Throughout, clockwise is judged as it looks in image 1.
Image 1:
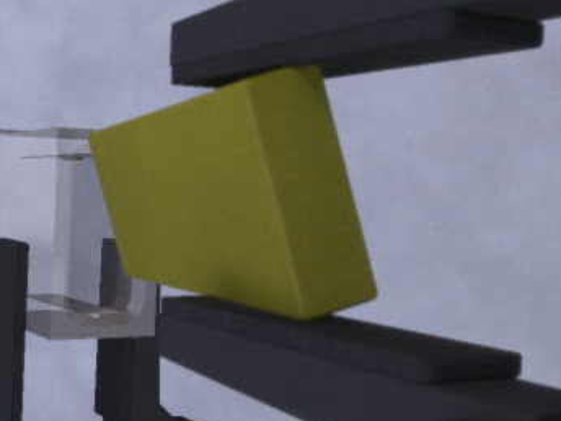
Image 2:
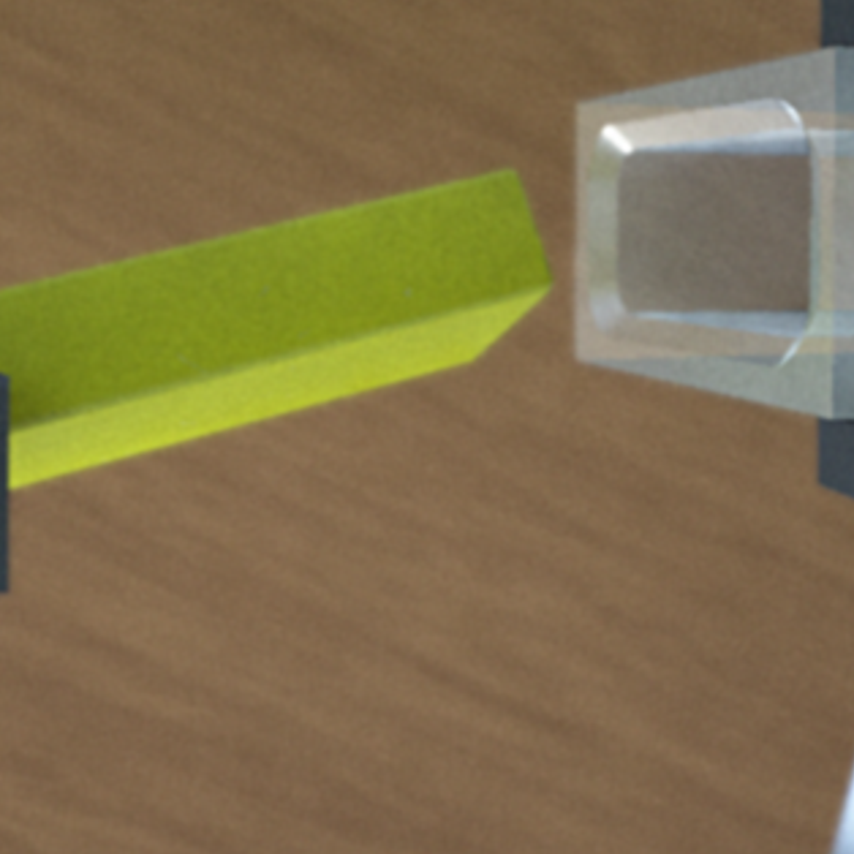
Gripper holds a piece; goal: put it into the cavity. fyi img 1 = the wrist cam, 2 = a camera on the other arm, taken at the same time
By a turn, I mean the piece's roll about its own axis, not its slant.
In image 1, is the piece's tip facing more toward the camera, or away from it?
Away

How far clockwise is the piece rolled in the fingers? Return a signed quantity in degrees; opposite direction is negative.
-17
